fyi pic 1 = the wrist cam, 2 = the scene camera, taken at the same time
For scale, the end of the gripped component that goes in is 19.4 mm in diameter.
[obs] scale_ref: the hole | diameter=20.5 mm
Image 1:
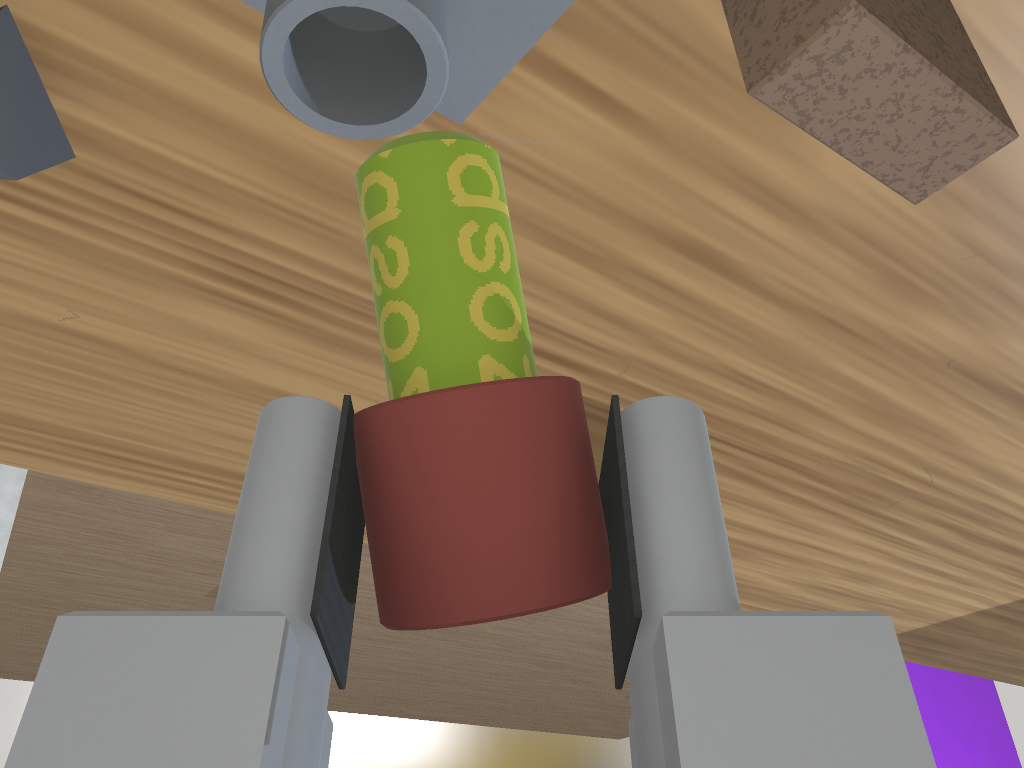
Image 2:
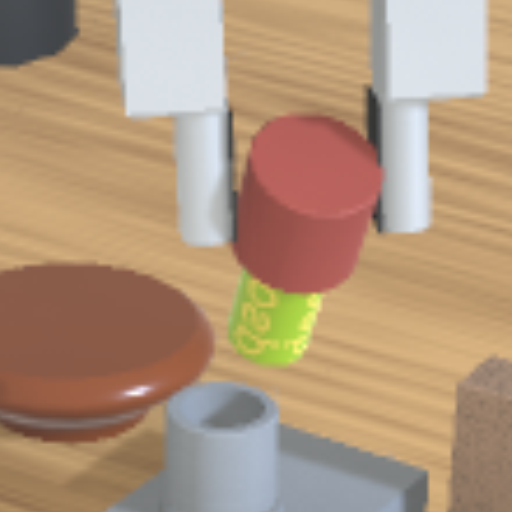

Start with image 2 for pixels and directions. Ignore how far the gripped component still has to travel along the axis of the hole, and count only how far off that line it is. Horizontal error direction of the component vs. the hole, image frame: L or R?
R
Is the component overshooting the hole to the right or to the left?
right
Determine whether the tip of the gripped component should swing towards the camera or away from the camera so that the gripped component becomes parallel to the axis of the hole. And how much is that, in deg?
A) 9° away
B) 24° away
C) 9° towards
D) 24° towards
D
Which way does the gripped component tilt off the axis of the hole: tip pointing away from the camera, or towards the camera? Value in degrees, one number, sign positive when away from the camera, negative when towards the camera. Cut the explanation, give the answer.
24
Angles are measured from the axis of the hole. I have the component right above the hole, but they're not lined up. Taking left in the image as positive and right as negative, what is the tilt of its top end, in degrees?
-10°
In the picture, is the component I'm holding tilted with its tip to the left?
Yes
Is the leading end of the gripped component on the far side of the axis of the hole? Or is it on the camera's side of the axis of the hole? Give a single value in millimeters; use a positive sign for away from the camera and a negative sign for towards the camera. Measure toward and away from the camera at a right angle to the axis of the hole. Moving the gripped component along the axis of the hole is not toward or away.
1
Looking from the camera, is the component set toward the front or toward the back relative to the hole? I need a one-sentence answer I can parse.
It is set toward the back.
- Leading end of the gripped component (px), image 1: [425, 156]
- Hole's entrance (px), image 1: [355, 70]
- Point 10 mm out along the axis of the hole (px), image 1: [352, 117]
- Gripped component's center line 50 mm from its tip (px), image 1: [486, 529]
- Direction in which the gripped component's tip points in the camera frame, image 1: [-0.17, -0.98, 0.12]
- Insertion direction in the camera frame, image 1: [-0.04, -0.85, 0.52]
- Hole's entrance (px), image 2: [222, 407]
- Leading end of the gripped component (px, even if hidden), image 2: [265, 339]
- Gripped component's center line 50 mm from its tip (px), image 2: [308, 192]
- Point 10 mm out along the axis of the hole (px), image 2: [222, 369]
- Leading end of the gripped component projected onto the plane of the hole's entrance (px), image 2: [264, 406]
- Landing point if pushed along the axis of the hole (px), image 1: [425, 69]
